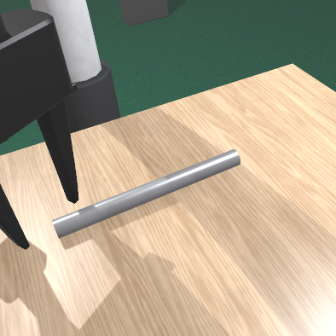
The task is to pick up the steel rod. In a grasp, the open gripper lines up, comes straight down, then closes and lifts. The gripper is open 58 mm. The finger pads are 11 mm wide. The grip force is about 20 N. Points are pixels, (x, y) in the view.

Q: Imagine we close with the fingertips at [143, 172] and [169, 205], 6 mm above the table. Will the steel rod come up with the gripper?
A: Yes.
